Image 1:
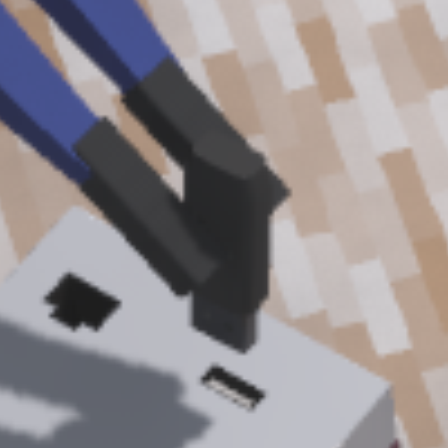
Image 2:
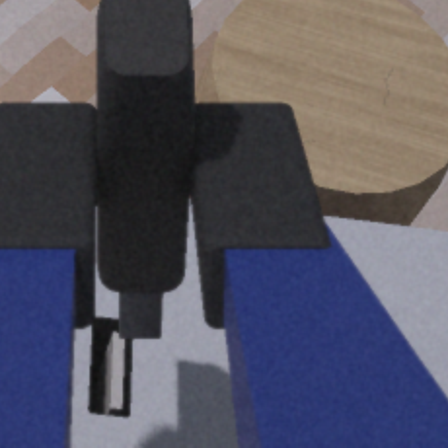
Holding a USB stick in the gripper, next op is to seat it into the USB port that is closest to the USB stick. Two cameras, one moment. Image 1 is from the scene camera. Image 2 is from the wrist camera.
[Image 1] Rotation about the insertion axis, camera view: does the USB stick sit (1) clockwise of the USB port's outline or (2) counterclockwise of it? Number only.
2
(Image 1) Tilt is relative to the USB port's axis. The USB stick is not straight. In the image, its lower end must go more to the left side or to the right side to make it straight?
right
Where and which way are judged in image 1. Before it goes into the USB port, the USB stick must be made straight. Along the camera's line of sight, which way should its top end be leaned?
Toward the camera
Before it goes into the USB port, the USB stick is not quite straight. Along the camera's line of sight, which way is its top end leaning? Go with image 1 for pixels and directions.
Away from the camera
